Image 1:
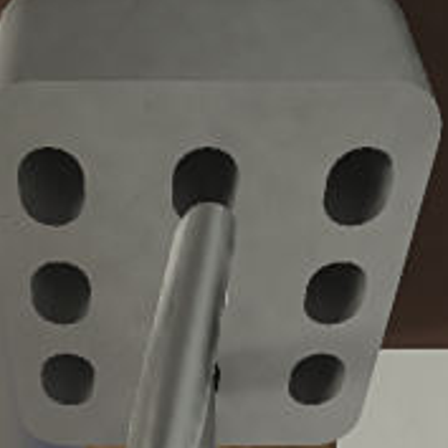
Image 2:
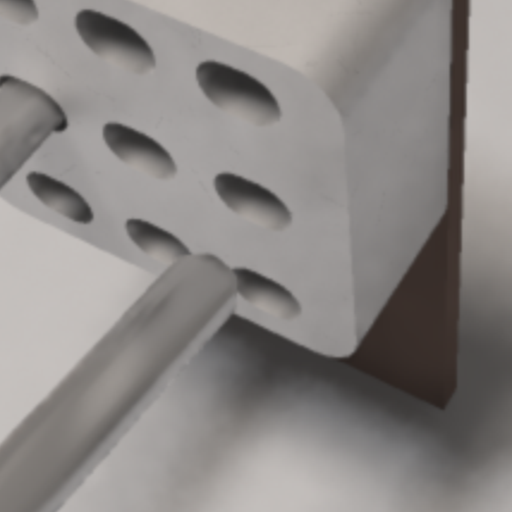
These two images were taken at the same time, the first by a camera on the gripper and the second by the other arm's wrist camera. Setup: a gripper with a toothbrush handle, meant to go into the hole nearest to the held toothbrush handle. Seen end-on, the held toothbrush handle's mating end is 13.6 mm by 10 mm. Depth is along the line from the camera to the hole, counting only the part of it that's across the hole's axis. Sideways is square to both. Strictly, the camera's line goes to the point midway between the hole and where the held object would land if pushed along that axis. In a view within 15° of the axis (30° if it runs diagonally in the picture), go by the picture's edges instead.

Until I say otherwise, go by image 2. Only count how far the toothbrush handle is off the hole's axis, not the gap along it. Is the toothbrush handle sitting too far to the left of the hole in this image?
No

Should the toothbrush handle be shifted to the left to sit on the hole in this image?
Yes

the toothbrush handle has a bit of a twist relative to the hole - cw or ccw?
cw

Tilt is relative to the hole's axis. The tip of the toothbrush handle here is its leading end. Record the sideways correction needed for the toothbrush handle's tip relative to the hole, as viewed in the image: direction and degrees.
Left, 5°

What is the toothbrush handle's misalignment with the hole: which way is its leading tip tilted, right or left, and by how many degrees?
Right, 5 degrees

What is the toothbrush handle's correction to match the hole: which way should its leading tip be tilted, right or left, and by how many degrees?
Left, 5 degrees

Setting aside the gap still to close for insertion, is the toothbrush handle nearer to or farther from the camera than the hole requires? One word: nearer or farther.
nearer

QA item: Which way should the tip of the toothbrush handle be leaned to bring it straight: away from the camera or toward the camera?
The tip should be leaned 8° toward the camera.
